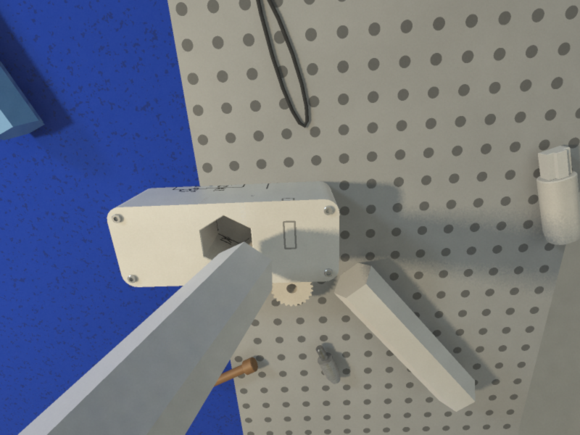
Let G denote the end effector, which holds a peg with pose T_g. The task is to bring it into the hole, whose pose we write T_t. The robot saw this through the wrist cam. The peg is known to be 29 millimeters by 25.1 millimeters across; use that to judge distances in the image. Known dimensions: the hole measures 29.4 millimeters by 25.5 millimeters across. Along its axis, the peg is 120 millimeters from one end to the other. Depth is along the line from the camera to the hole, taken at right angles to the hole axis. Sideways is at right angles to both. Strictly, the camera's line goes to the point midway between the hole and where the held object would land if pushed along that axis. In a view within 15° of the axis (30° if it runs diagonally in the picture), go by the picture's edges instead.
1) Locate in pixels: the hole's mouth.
[227, 243]

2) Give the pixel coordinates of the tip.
[245, 271]

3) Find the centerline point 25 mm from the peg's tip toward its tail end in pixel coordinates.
[219, 302]

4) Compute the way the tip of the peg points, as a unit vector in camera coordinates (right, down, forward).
[0.27, -0.32, 0.91]

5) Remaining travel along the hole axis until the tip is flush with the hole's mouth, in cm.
1.88 cm

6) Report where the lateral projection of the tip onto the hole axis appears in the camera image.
[218, 260]

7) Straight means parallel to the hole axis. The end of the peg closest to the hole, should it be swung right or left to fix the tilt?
It should be swung left.

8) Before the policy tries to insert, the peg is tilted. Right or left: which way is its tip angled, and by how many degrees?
Right, 13 degrees

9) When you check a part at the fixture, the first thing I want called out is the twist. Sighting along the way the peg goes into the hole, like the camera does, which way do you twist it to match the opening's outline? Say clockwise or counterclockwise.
counterclockwise

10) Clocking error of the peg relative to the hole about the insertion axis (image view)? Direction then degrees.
CW 3 deg
